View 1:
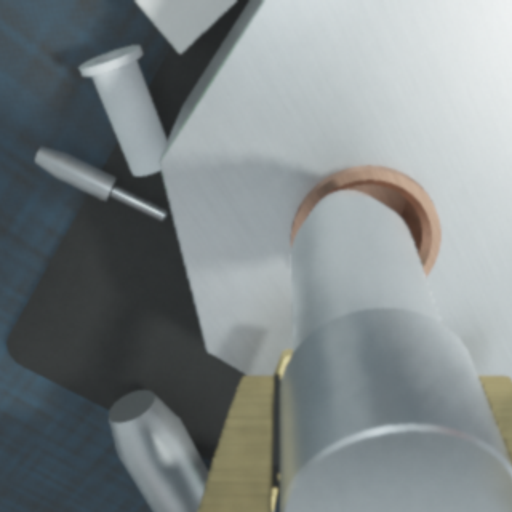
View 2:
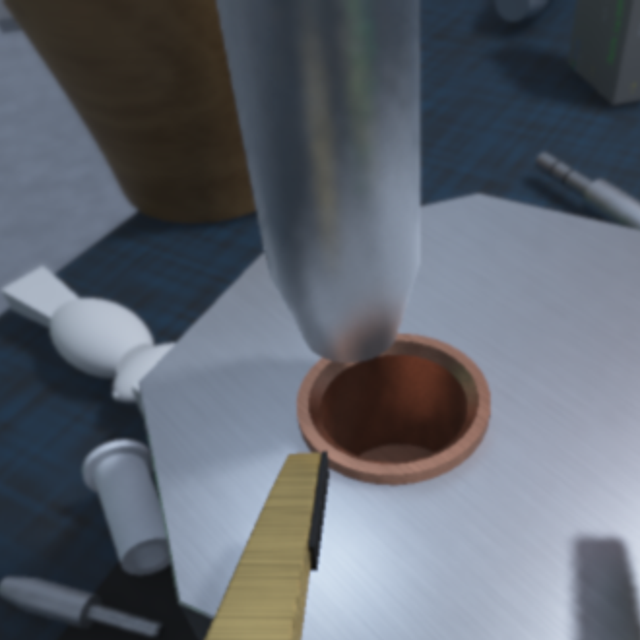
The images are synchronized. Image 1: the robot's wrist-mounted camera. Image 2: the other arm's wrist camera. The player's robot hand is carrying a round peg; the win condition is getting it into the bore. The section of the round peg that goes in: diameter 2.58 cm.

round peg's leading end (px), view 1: (346, 227)
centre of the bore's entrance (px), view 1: (365, 243)
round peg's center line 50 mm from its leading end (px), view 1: (368, 347)
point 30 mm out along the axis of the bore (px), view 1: (379, 304)
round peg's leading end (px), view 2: (350, 329)
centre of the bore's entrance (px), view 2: (393, 398)
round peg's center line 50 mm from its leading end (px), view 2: (323, 41)
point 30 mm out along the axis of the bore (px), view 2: (387, 266)
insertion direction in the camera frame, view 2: [0.03, 0.63, 0.78]
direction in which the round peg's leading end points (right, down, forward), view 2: [0.02, 0.63, 0.78]
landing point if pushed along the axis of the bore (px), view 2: (355, 371)
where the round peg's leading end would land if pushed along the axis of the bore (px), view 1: (343, 209)

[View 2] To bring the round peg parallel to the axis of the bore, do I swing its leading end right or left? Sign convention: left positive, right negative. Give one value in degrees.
-0.3

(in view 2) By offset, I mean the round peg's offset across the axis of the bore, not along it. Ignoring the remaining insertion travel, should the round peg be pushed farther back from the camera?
No.

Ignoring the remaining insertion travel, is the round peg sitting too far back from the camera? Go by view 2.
Yes.

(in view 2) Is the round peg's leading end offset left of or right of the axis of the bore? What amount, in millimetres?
left, 7.0 mm

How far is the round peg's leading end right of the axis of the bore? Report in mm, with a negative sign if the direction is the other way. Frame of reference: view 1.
-3.7

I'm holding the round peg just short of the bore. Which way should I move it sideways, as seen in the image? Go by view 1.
Right.
